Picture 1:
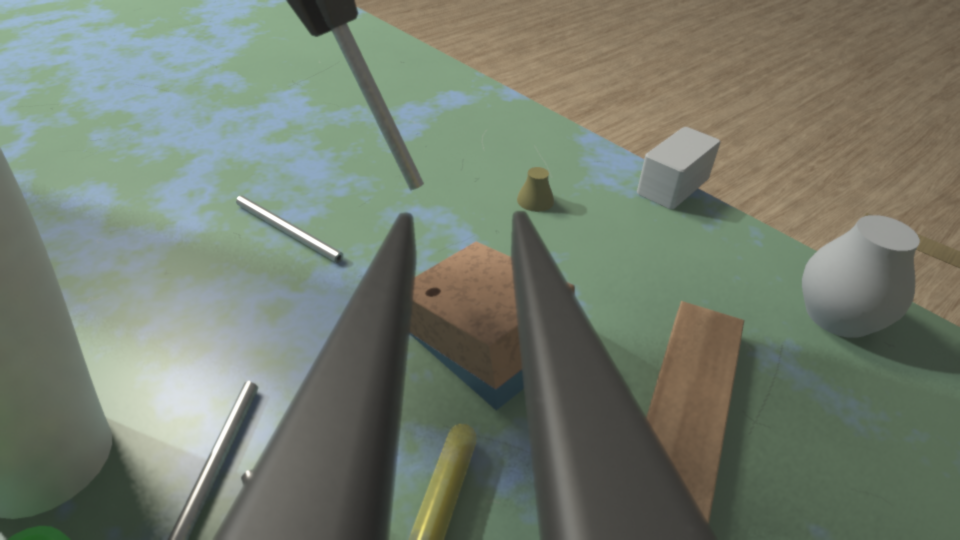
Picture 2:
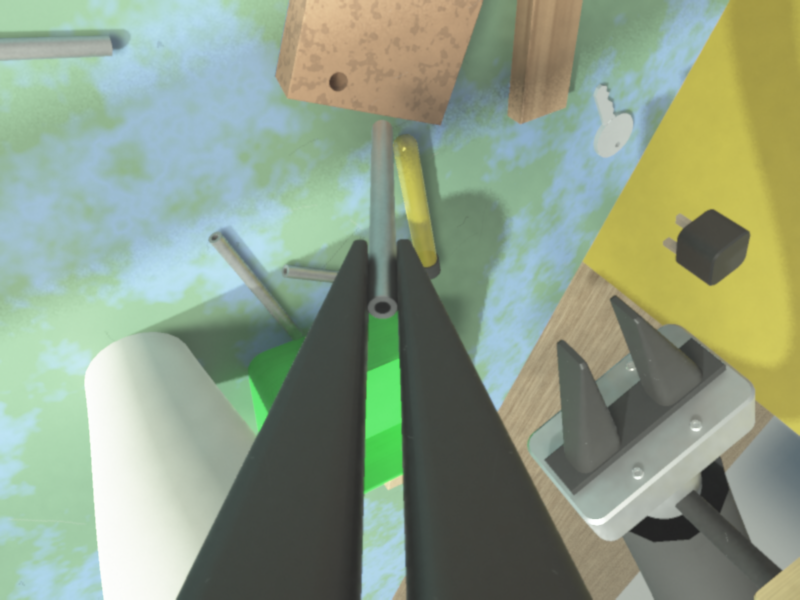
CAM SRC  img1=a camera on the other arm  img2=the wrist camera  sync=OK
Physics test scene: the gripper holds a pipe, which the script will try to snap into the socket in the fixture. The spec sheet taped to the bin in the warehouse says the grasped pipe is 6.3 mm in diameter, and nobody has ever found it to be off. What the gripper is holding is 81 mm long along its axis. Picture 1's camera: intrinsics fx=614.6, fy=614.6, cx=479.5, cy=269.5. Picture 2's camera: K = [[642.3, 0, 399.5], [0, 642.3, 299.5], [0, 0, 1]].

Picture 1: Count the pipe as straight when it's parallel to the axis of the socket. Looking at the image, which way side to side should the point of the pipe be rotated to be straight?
Left
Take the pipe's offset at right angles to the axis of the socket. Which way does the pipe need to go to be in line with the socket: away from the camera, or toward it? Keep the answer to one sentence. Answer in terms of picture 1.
It needs to go toward the camera.
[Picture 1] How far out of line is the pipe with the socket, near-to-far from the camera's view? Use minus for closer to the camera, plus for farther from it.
+2.4 mm
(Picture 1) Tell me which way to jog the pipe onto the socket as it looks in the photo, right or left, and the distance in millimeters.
Left, 2.2 millimeters
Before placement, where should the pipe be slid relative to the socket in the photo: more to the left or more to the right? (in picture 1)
It should be slid more to the left.
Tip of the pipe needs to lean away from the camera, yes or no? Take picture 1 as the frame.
Yes
